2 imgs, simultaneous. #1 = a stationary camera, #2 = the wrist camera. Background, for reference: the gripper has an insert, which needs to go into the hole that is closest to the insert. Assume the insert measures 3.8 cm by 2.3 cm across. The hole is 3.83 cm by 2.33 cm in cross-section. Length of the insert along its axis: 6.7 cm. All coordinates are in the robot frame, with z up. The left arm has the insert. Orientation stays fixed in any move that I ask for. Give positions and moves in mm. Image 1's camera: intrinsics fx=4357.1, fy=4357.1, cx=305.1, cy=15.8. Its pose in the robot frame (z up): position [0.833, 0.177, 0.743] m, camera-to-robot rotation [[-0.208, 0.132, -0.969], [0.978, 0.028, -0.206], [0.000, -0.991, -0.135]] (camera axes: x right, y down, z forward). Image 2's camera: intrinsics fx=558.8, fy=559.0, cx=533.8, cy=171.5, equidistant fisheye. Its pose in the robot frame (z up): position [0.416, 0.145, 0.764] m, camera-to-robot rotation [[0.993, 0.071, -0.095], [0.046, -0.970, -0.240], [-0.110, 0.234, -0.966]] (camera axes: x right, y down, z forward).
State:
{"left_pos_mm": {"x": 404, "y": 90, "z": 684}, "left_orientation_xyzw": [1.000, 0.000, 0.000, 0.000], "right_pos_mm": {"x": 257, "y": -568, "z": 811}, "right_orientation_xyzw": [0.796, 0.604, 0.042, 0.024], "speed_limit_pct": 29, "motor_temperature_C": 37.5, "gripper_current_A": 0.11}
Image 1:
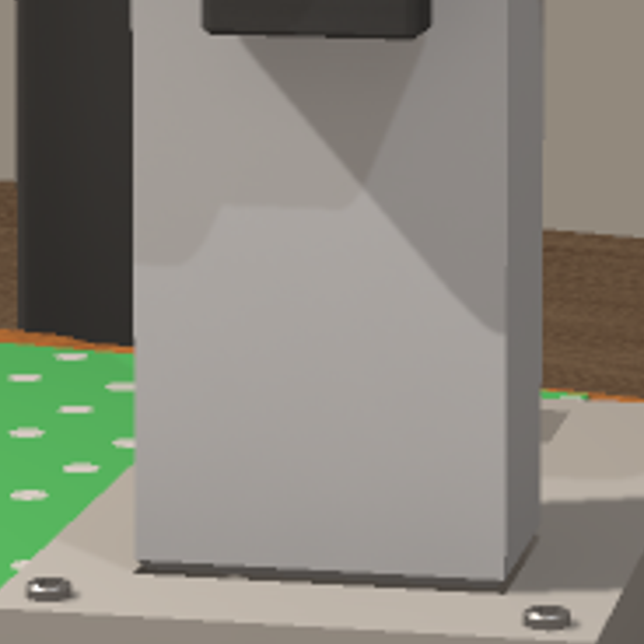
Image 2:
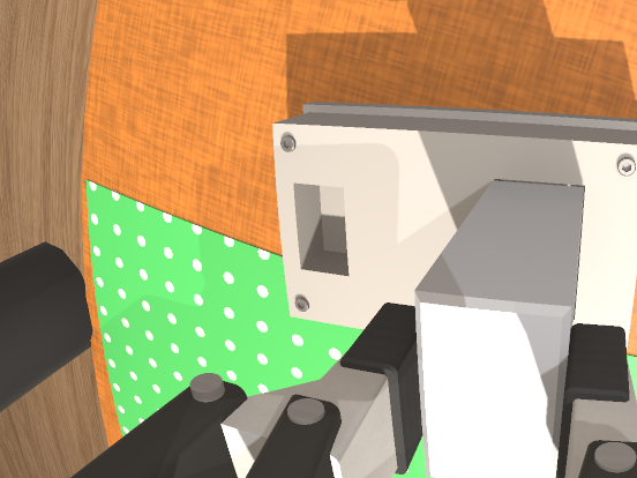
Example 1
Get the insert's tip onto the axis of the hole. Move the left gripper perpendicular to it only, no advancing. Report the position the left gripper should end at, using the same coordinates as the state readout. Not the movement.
{"x": 404, "y": 90, "z": 684}

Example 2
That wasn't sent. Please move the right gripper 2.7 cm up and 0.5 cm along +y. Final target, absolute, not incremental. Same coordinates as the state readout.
{"x": 257, "y": -563, "z": 838}
